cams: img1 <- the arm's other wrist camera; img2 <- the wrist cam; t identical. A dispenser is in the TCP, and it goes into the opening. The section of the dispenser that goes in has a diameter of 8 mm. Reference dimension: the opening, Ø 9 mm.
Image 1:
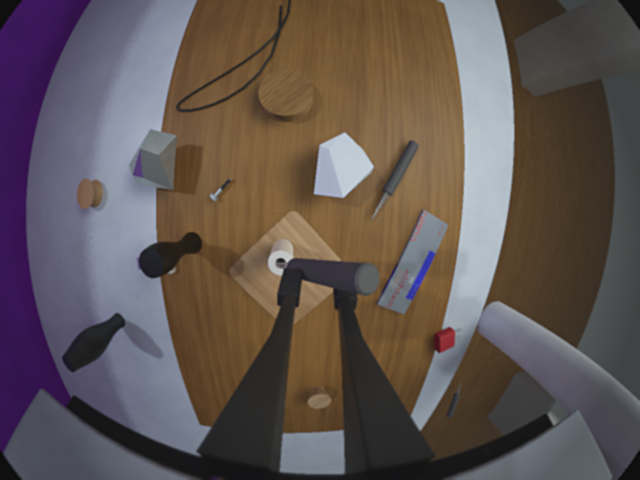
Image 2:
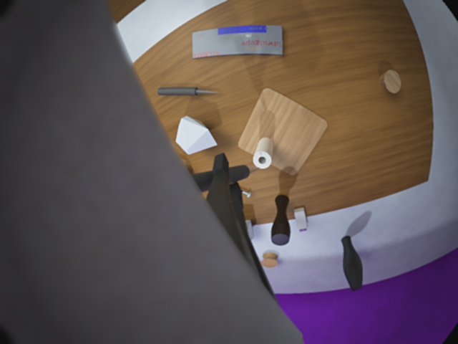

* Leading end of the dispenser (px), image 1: (277, 264)
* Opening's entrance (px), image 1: (280, 263)
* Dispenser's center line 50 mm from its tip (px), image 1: (309, 270)
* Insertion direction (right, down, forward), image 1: [-0.12, -0.17, 0.98]
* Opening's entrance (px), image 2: (262, 160)
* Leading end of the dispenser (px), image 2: (259, 167)
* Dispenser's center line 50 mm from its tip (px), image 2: (232, 174)
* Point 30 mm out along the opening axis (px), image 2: (259, 173)
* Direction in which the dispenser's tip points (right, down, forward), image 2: [0.56, -0.13, 0.82]
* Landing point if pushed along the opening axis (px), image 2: (260, 162)
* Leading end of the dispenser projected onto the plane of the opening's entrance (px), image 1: (278, 260)
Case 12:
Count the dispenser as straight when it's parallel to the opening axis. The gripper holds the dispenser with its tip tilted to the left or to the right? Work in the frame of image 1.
The tip is tilted to the left.
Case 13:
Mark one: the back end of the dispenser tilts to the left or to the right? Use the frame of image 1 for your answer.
right
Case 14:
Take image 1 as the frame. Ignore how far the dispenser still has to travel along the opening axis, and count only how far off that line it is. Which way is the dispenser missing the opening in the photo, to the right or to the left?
It's missing it to the left.
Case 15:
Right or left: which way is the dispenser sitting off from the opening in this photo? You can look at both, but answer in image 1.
left
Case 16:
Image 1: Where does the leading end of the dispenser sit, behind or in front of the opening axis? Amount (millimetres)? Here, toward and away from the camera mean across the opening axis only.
In front, 2 mm
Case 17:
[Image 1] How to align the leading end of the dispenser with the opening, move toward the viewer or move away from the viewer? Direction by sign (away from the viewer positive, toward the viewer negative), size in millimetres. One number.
2
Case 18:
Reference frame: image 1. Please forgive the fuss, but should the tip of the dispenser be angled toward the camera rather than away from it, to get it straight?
Yes
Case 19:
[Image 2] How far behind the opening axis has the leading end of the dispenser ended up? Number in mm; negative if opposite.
3
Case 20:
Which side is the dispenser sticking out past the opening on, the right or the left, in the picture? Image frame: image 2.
left
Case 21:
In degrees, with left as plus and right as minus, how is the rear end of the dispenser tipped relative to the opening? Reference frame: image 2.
+22°
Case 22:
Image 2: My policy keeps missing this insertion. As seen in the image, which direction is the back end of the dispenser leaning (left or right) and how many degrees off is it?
Left, 22 degrees
